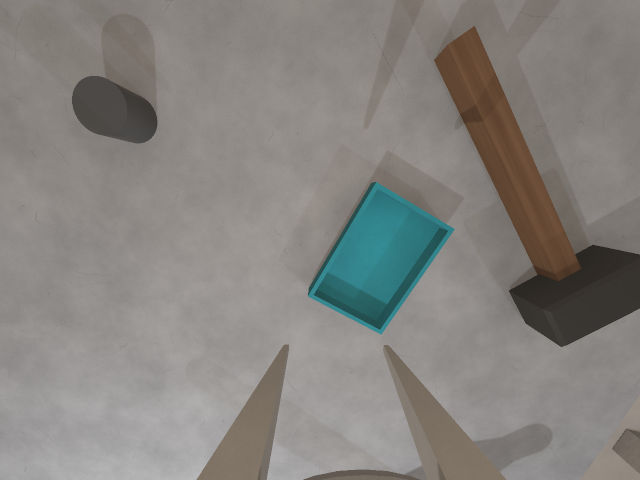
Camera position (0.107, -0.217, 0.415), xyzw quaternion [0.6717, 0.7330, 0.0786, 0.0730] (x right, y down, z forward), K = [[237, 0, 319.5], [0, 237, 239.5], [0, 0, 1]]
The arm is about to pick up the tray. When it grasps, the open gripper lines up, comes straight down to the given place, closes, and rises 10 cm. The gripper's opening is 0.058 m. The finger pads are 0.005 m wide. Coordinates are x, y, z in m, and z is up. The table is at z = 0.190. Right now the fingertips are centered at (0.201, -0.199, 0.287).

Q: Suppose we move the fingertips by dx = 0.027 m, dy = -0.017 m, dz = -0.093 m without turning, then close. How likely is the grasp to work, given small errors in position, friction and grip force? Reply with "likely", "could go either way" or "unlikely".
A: unlikely
